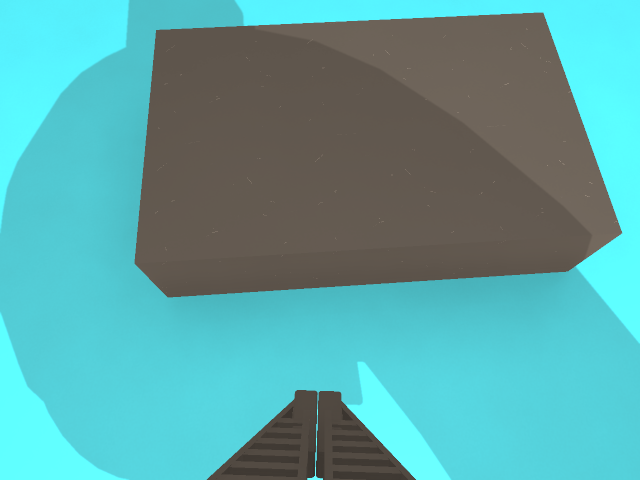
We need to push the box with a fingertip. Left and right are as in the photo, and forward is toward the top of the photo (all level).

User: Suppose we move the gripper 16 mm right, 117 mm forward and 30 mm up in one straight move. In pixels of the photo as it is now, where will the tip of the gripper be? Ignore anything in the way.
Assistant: [368, 19]

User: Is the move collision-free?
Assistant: Yes.

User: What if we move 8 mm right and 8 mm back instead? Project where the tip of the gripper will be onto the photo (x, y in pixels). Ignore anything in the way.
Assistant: [345, 431]

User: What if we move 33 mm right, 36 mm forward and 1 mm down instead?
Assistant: [421, 284]

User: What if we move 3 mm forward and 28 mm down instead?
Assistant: [317, 401]

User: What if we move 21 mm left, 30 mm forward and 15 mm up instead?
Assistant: [242, 287]
